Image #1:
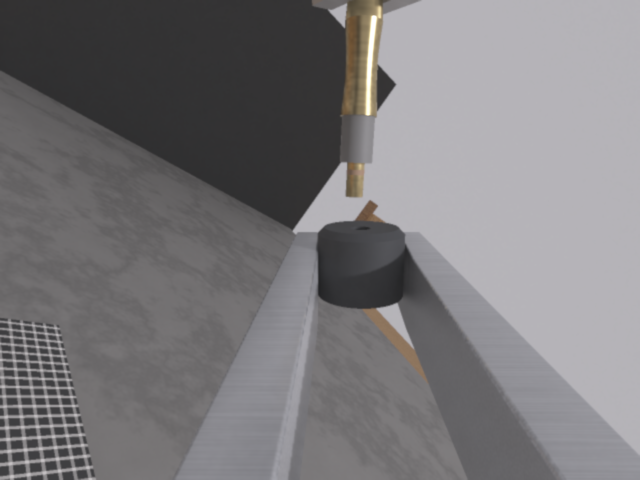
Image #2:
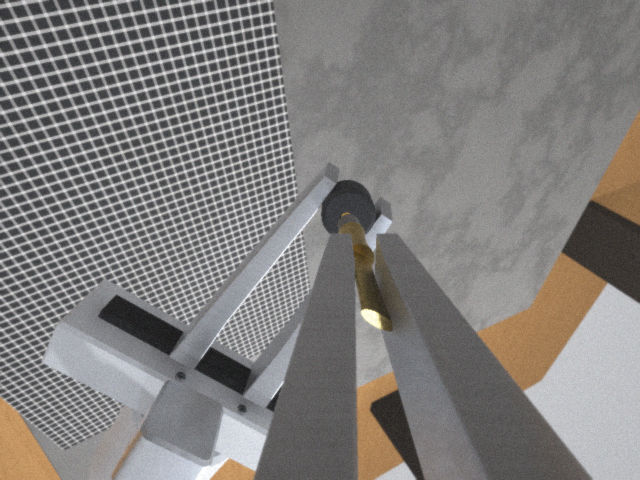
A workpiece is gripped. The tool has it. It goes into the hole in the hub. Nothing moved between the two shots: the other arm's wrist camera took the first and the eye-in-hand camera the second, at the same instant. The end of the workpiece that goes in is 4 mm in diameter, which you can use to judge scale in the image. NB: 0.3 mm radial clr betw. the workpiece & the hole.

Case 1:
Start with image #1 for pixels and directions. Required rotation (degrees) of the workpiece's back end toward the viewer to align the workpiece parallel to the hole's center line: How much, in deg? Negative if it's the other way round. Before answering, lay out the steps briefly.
Leading end at (354, 196)
30 mm back along its center line: (361, 59)
If it were straight, that would be at (356, 58)
The difference has a component of 0.9 px away from the viewer
At about 0.98 px/mm, that's 0.9 / 0.98 = 0.9 mm
Its back end leans asin(0.9 / 30) = 2° that way, so its leading end points toward the viewer
So: +2
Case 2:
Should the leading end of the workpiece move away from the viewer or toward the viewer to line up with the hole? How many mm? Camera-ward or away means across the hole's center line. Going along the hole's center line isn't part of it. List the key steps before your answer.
Image #1: leading end at (354, 196), hole at (360, 228)
Image #2: leading end at (346, 217), hole at (345, 219)
Let g be the gap along the axis, d the offset away from image #1's camera, and s the offset to the right in image #1
s ≈ -1.6 mm
In image #1 it looks 7.2 mm out along the axis: 0.98 g + 0.18 d = 7.2
In image #2 it looks 0.5 mm across the axis (right is positive): 0.72 d + 0.69 s = 0.5
Solving: g = 6.9 mm, d = 2.2 mm
So: 2.2 mm toward
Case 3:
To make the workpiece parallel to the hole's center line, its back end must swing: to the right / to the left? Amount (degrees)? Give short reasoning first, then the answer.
Leading end at (354, 196)
30 mm back along its center line: (361, 59)
If it were straight, that would be at (356, 58)
The difference has a component of 5.9 px to the right
At about 4.62 px/mm, that's 5.9 / 4.62 = 1.3 mm
Its back end leans asin(1.3 / 30) = 2° that way, so its leading end points to the left
So: 2° left
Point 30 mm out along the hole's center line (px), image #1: (363, 90)
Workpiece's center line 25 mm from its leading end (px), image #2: (354, 242)
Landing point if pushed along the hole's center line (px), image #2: (345, 212)
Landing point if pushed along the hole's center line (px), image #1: (353, 226)
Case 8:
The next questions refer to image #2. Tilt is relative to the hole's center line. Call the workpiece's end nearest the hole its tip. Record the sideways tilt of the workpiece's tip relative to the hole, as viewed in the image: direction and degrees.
Left, 3°
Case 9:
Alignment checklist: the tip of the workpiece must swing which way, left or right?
right
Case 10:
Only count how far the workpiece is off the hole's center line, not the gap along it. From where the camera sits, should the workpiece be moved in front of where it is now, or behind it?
behind
